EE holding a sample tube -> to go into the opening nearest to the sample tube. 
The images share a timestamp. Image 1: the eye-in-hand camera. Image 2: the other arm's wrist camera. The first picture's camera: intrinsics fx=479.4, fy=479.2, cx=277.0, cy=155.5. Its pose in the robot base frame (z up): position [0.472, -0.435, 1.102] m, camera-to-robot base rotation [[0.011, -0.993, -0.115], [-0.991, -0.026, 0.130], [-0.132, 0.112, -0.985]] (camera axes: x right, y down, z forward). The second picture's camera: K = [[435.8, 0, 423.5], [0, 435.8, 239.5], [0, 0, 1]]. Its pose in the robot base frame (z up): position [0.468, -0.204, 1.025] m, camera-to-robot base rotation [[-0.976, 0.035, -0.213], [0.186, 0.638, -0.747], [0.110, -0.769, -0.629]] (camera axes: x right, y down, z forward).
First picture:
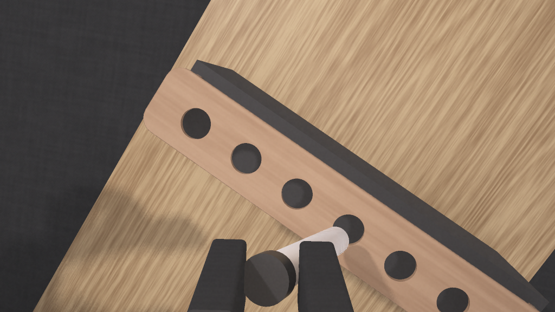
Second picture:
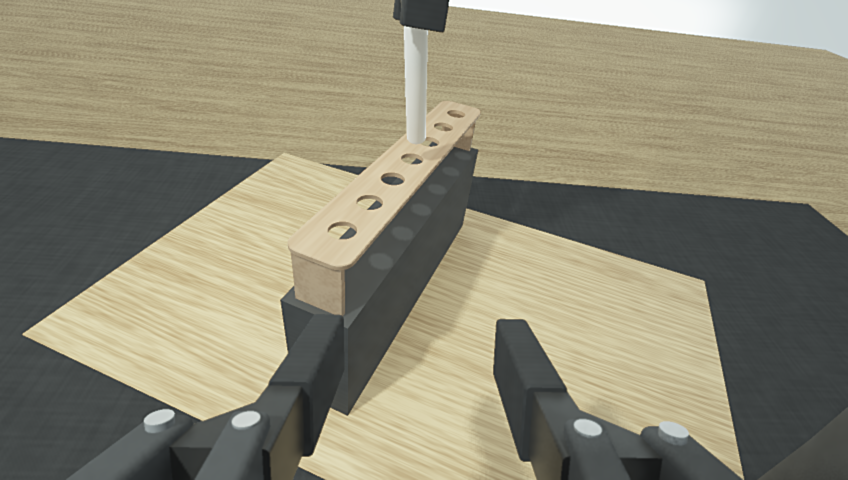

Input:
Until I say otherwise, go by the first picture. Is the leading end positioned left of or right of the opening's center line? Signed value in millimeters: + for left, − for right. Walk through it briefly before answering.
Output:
Leading end at (336, 240), opening at (348, 230)
Gap along the axis ≈ 16.3 mm
Pushed straight in, it lands at (336, 229)
Its miss has a component of 11.9 px left
Scale that way ≈ 2.29 px/mm
Offset = 11.9 / 2.29 = 5.2 mm
Answer: 5.2
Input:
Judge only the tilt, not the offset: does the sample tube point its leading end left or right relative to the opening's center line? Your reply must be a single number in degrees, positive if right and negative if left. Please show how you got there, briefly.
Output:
Leading end at (336, 240)
50 mm back along its center line: (298, 260)
If it were straight, that would be at (334, 286)
The difference has a component of 35.4 px left
At about 3.25 px/mm, that's 35.4 / 3.25 = 10.9 mm
Its tail end leans asin(10.9 / 50) = 13° that way, so its leading end points right
Answer: 13
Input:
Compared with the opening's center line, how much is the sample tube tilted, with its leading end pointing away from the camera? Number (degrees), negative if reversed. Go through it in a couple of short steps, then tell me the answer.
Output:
Leading end at (336, 240)
50 mm back along its center line: (298, 260)
If it were straight, that would be at (334, 286)
The difference has a component of 22.9 px closer to the camera
At about 3.14 px/mm, that's 22.9 / 3.14 = 7.3 mm
Its tail end leans asin(7.3 / 50) = 8° that way, so its leading end points farther from the camera
Answer: 8
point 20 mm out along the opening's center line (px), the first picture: (349, 243)
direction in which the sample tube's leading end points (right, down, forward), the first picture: [0.35, 0.04, 0.94]
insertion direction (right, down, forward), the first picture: [0.13, -0.11, 0.98]
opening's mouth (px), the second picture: (412, 158)
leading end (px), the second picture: (416, 138)
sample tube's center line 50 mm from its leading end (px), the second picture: (416, 59)
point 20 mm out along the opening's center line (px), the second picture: (415, 128)
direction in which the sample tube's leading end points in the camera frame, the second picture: [-0.01, 0.60, 0.80]
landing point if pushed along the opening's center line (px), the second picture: (413, 163)
